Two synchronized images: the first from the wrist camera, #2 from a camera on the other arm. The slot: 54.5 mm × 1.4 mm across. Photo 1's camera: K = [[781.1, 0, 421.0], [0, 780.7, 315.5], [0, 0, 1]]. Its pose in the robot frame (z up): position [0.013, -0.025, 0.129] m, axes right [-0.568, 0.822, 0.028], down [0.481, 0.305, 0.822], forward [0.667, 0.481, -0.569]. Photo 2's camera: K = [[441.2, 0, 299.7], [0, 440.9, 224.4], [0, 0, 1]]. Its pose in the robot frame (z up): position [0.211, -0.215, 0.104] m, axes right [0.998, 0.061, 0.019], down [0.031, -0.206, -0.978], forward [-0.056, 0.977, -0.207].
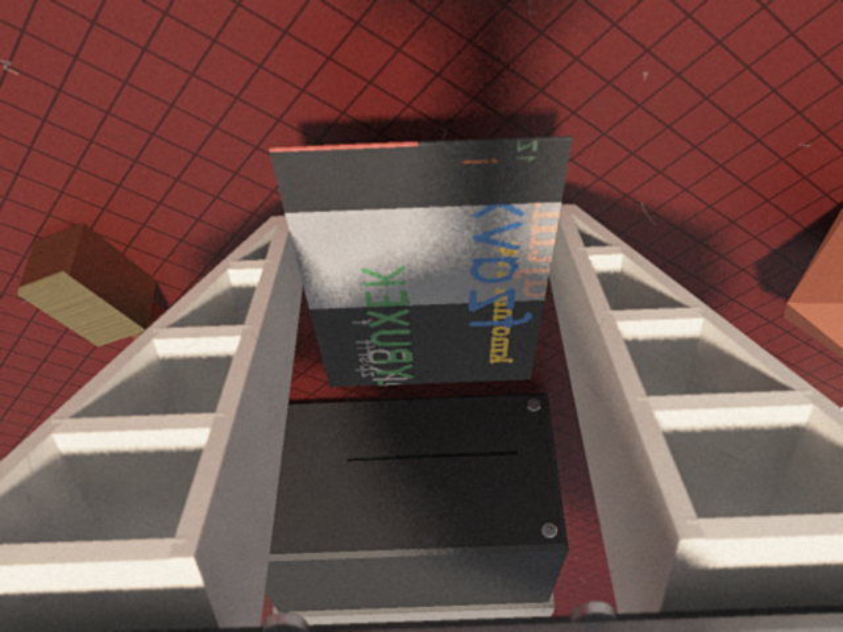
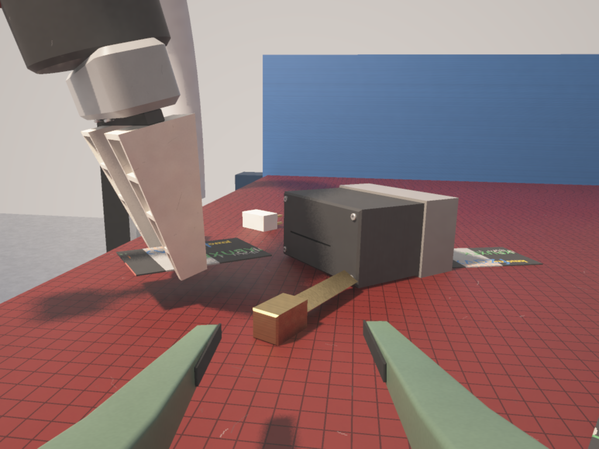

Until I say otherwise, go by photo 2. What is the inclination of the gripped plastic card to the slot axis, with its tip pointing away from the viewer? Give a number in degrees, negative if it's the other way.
0
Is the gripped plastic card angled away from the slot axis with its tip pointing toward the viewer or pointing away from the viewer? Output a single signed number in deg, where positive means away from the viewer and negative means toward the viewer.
0
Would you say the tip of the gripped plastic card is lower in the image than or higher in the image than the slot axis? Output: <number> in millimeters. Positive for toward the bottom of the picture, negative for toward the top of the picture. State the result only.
0
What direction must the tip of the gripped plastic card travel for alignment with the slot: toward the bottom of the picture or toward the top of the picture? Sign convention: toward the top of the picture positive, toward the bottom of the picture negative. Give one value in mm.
0
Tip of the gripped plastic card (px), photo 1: (429, 382)
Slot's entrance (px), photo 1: (432, 456)
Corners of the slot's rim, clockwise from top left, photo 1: (350, 457), (514, 451), (515, 454), (350, 461)
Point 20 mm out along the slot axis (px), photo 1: (431, 427)
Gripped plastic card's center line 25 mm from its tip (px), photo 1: (427, 330)
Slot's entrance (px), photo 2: (309, 238)
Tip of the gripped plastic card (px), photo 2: (253, 246)
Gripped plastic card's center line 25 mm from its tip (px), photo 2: (220, 250)
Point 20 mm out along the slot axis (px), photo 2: (286, 241)
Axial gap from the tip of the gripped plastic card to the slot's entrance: 47 mm
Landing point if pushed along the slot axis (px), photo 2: (309, 238)
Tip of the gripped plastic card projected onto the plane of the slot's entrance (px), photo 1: (432, 455)
